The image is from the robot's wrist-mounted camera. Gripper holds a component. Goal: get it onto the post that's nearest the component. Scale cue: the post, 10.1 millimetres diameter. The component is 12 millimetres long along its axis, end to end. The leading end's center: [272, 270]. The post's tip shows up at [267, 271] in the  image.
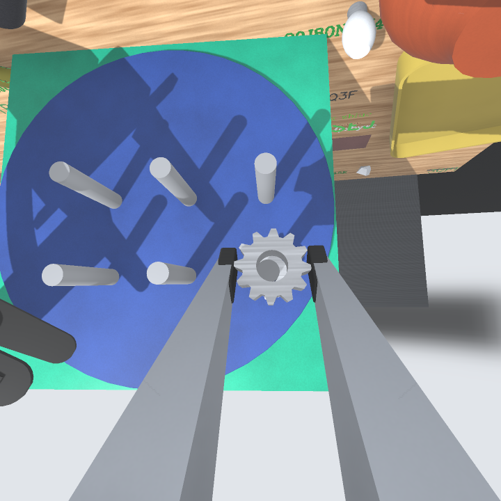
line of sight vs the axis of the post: 2°
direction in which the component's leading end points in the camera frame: [0.08, 0.21, 0.97]
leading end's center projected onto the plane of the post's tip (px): [271, 270]
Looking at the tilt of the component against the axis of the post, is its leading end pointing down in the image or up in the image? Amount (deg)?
6° down
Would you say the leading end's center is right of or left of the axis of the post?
right
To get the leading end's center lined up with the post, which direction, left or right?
left
